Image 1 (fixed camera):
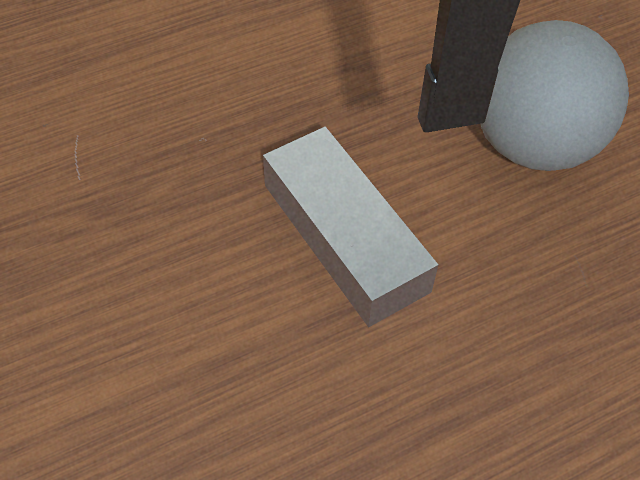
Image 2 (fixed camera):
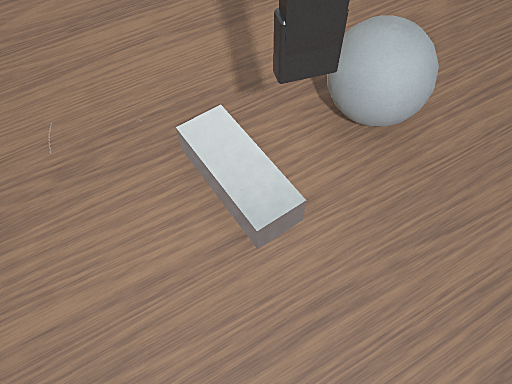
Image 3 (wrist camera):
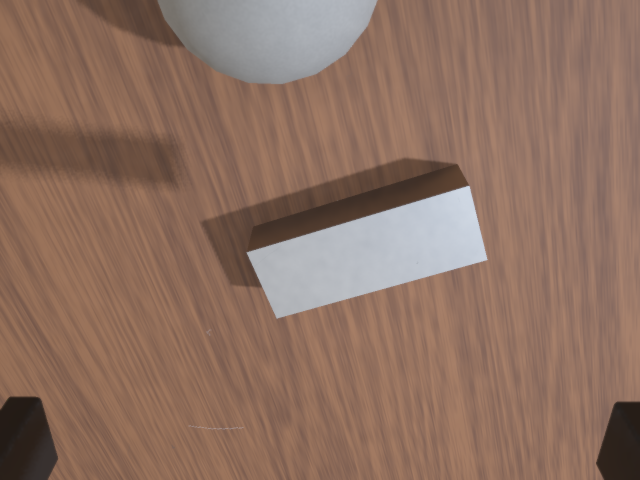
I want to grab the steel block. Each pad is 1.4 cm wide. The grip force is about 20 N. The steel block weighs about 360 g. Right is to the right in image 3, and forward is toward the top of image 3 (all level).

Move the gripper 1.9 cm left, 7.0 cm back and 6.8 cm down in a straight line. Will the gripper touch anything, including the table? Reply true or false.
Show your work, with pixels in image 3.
Path of the gripper's tip: (325, 430) to (272, 430)
Height above the table: 11.5 cm to 4.6 cm
Nothing is in the way.
Answer: false
